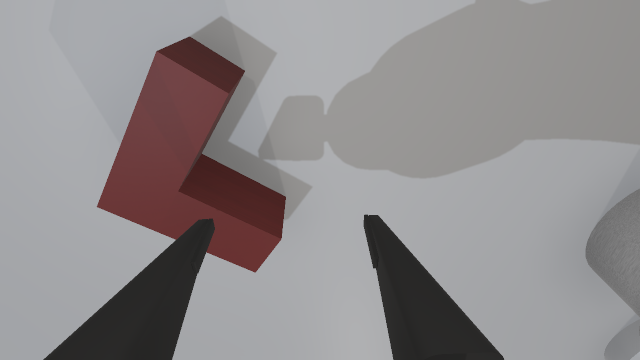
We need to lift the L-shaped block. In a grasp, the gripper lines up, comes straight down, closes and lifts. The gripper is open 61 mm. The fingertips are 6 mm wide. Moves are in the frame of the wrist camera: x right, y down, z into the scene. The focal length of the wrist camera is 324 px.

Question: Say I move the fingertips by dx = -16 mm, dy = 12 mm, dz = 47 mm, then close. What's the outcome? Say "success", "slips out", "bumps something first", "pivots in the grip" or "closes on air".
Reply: slips out

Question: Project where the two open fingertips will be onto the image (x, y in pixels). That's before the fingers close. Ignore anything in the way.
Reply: (212, 234) and (323, 231)

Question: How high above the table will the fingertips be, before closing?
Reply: 11 mm
